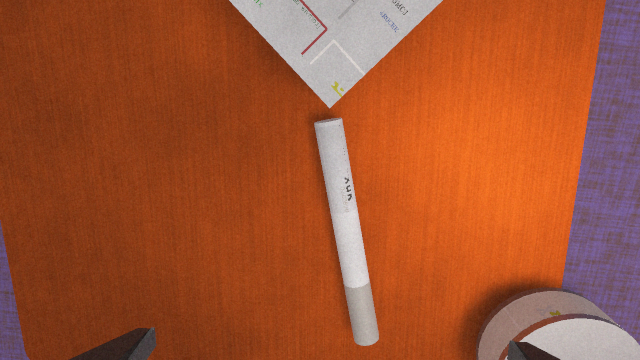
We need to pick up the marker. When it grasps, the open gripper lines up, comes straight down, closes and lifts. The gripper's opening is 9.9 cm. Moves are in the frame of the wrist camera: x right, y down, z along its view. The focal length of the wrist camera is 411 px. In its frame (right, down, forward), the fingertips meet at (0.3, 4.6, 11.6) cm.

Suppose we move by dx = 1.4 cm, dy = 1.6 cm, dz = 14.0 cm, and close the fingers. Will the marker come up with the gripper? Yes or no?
Yes
